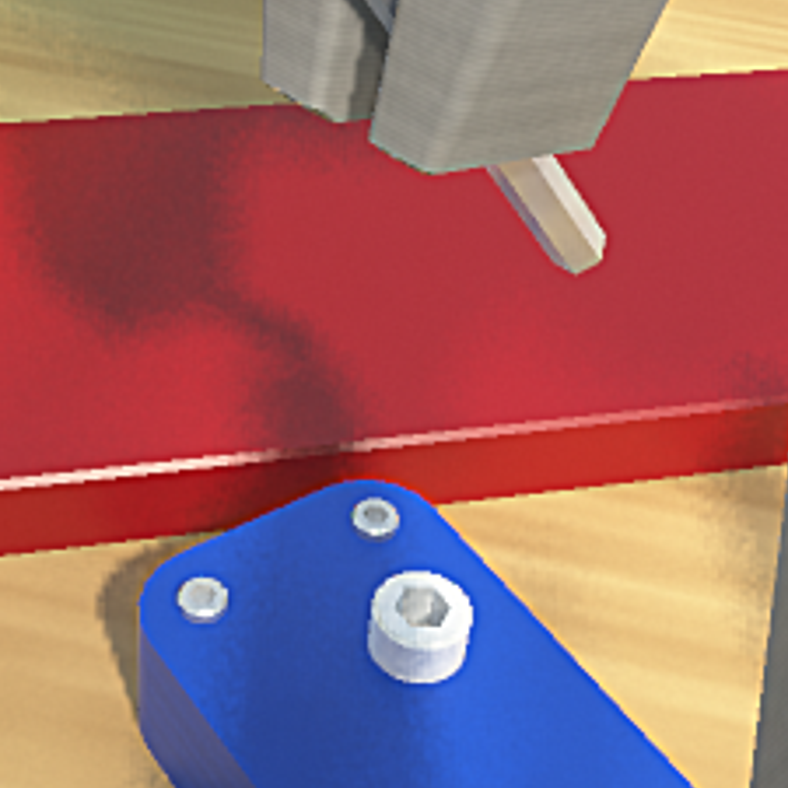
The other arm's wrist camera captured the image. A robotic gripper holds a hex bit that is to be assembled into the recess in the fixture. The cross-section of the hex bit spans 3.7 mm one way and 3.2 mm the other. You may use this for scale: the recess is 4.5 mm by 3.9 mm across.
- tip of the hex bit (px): [580, 250]
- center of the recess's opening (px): [422, 606]
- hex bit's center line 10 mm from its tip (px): [525, 169]
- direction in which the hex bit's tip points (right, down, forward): [0.44, 0.47, 0.76]
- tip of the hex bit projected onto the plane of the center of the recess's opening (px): [497, 640]
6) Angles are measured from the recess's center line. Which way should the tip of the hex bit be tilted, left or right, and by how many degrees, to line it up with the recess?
Left, 25 degrees
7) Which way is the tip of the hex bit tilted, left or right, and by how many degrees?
Right, 25 degrees
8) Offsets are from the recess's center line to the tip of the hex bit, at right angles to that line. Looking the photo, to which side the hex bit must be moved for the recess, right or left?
Left
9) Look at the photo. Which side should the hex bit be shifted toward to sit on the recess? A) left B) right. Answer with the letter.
A
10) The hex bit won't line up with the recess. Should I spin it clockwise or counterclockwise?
Spin it 9° clockwise.
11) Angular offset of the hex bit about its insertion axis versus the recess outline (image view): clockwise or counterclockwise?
counterclockwise
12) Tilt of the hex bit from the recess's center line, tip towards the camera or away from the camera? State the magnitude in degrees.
away, 25°
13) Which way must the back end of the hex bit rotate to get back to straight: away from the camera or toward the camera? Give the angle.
Away from the camera, 25°
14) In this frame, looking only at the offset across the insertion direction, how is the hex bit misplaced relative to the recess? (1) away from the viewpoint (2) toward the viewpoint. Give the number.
2
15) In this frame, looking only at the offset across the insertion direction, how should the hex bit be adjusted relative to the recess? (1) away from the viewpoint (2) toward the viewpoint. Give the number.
1
